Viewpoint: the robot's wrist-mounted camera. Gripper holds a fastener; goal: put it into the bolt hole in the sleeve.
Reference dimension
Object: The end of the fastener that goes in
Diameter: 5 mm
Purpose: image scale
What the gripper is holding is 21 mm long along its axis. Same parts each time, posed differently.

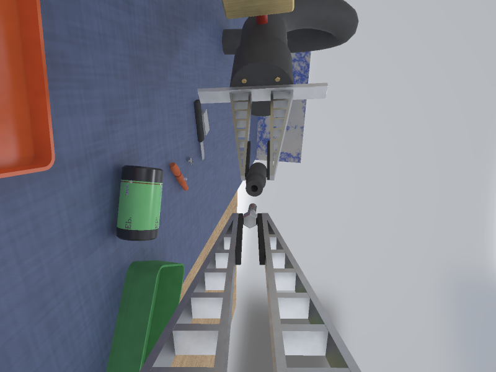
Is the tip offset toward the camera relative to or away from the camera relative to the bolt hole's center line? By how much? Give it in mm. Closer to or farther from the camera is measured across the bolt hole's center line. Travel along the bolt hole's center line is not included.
1.0 mm away
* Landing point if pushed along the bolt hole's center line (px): (256, 190)

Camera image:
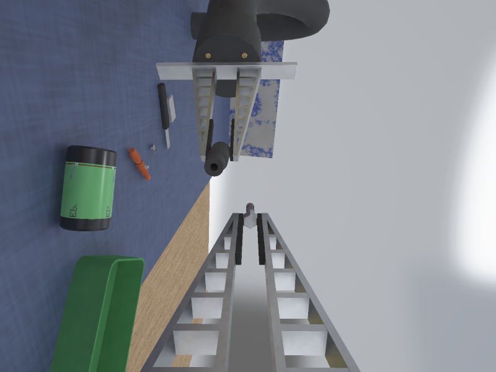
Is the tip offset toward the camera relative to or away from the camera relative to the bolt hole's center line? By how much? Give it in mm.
16.5 mm away
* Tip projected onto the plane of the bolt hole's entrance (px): (250, 198)

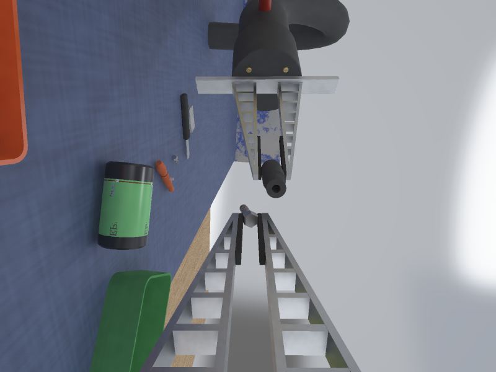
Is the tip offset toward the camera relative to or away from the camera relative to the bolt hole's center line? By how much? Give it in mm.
9.7 mm away
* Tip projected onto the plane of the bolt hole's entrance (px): (243, 206)

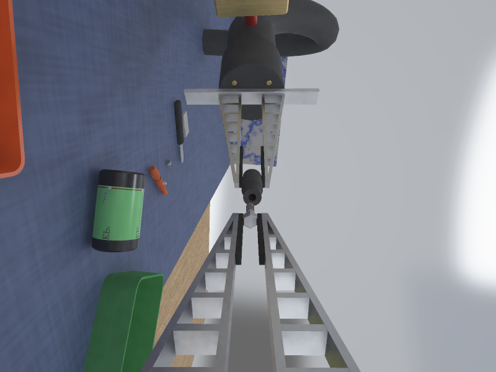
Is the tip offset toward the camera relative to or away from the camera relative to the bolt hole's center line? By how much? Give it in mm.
0.3 mm toward
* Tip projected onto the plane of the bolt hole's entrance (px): (250, 197)

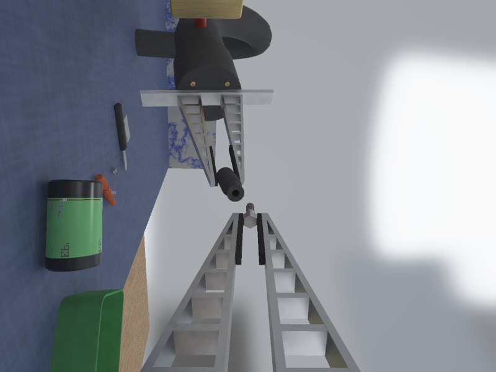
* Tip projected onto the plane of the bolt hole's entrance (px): (241, 193)

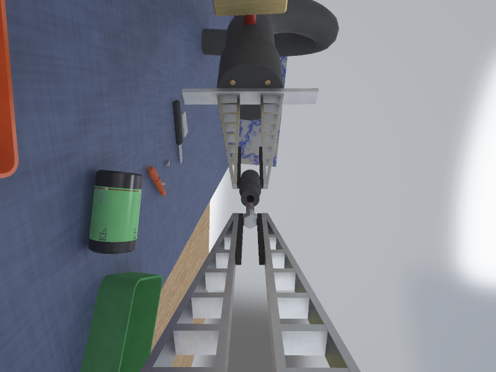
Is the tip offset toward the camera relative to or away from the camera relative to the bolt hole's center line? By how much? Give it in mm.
0.0 mm
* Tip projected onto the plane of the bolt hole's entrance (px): (250, 198)

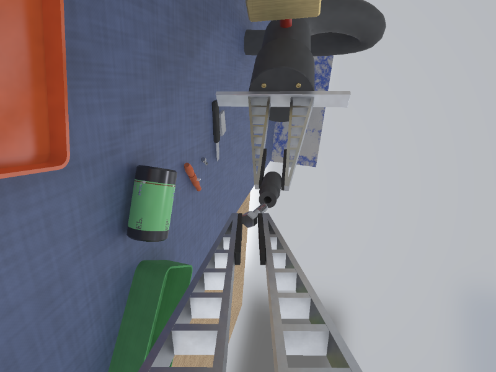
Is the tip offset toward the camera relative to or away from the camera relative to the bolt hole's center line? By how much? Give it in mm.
4.2 mm toward
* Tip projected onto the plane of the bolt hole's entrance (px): (267, 194)

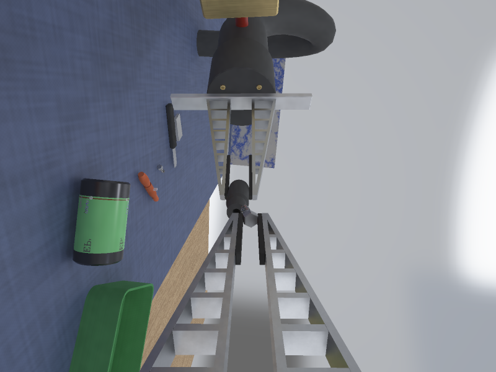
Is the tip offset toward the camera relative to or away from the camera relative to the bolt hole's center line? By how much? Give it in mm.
3.4 mm toward
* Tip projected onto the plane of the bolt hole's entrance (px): (244, 208)
